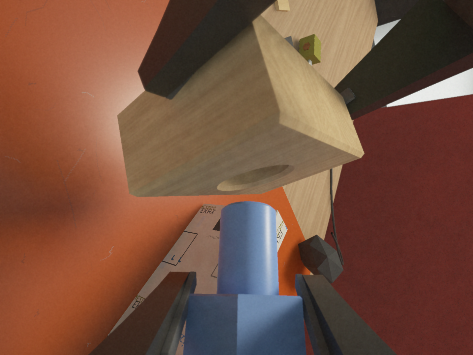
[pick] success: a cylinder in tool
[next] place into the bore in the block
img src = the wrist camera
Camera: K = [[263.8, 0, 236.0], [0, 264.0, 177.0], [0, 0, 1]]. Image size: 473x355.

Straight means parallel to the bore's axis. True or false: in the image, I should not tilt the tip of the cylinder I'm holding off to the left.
False
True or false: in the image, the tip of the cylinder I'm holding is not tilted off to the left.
True
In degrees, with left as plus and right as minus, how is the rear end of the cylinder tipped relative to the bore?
+13.8°
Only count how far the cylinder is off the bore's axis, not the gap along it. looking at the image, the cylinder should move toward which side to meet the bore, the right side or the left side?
the right side
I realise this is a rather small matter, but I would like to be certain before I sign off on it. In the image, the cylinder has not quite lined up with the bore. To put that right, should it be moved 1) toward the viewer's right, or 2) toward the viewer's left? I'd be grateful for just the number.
1
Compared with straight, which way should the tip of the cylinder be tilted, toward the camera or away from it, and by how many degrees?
Toward the camera, 13.4°
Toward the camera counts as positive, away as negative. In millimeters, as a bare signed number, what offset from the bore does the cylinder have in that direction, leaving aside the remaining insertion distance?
-3.0
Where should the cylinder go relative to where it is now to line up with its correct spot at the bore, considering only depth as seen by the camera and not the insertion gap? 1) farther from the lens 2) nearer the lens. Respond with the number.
2
